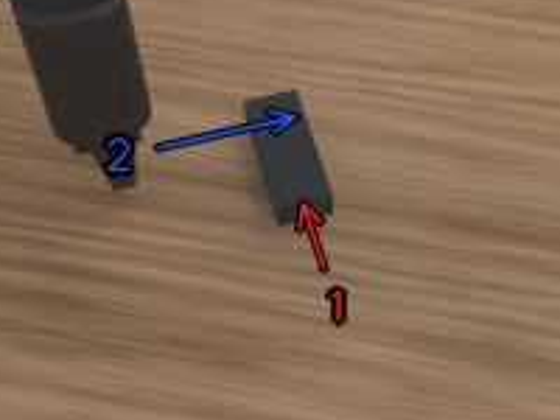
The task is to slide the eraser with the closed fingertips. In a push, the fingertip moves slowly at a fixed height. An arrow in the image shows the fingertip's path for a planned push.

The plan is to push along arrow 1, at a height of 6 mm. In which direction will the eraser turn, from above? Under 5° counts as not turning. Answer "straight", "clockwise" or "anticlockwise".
straight
